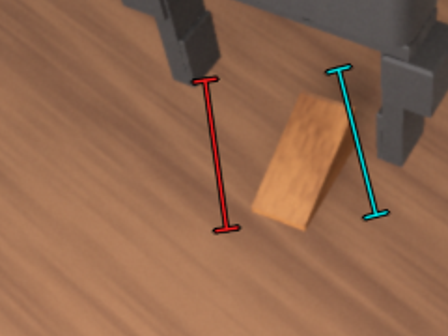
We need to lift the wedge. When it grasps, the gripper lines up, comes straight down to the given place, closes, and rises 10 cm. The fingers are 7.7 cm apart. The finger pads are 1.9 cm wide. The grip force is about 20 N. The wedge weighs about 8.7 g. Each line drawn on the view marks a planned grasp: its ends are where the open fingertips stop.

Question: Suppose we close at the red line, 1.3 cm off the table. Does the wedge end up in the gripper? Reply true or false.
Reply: false
